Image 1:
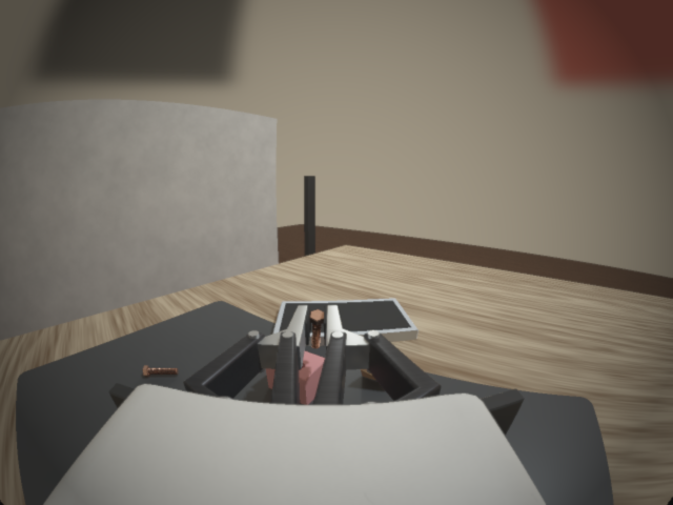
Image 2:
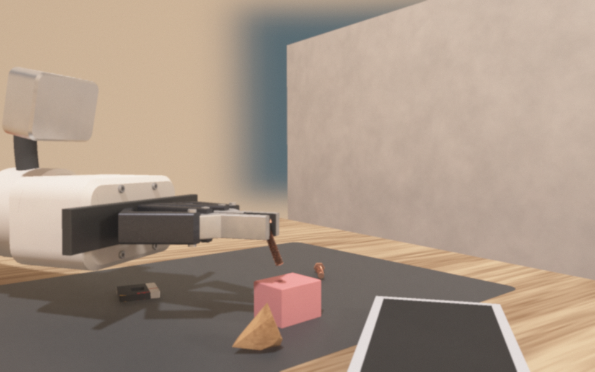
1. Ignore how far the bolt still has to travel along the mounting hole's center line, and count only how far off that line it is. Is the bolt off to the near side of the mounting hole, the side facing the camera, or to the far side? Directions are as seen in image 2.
near
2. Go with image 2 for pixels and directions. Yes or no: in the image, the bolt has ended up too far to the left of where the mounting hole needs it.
No
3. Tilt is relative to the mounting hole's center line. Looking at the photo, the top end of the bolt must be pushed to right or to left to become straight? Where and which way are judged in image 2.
right
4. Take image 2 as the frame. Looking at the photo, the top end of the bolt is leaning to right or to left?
left
